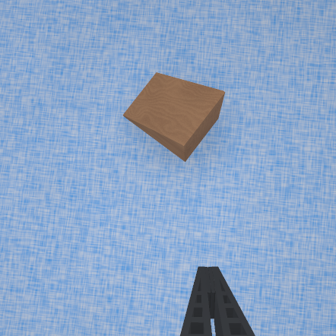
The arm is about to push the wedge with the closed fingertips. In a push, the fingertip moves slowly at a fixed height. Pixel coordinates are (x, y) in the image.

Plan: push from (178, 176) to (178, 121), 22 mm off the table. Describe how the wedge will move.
It slides, and turns counterclockwise by about 10° (seen from above).
